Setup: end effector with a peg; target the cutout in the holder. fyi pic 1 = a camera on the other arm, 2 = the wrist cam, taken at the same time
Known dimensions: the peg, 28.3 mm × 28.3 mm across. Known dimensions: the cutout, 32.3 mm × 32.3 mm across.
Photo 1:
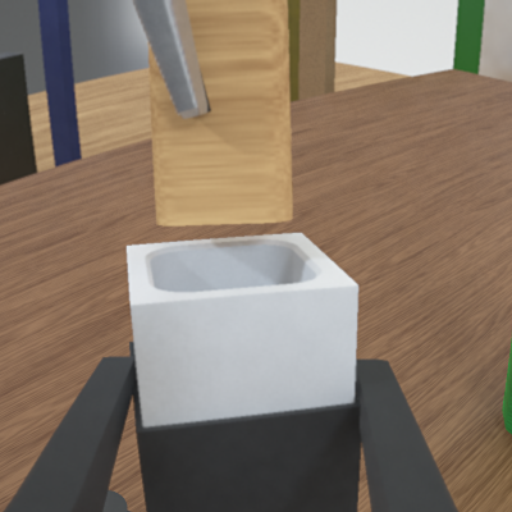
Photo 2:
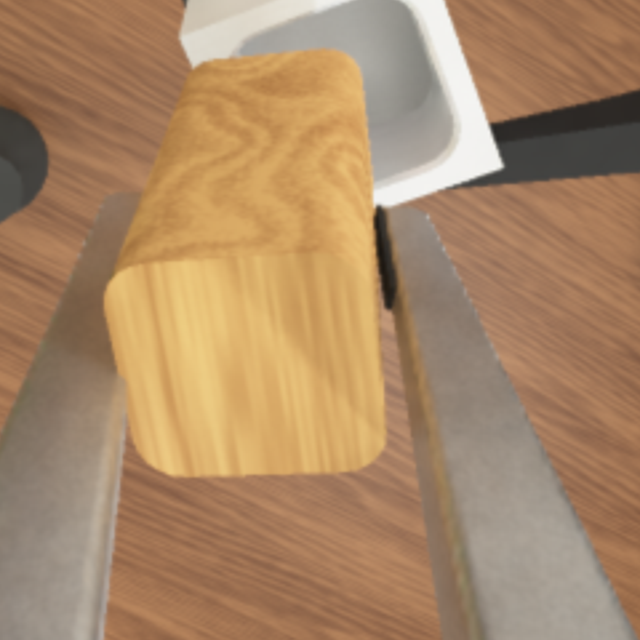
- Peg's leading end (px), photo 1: (228, 214)
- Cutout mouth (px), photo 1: (229, 262)
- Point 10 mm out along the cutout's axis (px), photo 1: (227, 215)
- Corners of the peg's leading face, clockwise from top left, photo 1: (151, 227), (175, 209), (292, 205), (292, 222)
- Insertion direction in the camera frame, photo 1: [0.01, 0.92, 0.40]
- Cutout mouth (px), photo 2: (343, 103)
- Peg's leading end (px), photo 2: (278, 135)
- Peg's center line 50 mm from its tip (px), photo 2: (253, 321)
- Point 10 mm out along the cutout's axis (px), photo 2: (348, 127)
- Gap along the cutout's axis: 0.008 m
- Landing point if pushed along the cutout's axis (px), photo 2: (277, 117)
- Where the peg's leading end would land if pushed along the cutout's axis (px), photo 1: (229, 248)
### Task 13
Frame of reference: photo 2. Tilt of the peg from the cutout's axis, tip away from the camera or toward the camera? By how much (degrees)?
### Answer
Toward, 1°
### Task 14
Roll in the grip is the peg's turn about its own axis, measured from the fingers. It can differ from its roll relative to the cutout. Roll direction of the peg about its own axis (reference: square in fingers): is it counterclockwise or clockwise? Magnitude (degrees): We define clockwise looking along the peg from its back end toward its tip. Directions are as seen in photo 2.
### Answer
Counterclockwise, 12°
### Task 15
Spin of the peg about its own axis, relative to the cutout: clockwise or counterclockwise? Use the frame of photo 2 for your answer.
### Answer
Clockwise
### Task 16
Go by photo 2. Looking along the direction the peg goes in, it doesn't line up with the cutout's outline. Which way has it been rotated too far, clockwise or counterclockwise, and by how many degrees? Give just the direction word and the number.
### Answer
clockwise 14
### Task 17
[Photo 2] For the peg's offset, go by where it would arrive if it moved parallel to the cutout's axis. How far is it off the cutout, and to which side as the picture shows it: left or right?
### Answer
11 mm to the left
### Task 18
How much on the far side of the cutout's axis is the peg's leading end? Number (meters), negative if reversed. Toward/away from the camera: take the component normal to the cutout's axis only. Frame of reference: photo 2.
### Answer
0.001
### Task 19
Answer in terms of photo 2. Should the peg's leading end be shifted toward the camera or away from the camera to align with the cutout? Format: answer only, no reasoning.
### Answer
Toward
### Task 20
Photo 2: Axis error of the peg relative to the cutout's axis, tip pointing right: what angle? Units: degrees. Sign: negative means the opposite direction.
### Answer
5
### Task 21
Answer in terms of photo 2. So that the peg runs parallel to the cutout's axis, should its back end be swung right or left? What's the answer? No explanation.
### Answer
Right
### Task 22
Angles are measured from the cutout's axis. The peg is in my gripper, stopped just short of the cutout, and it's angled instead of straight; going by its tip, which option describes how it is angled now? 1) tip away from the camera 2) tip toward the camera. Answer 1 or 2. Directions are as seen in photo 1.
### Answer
2
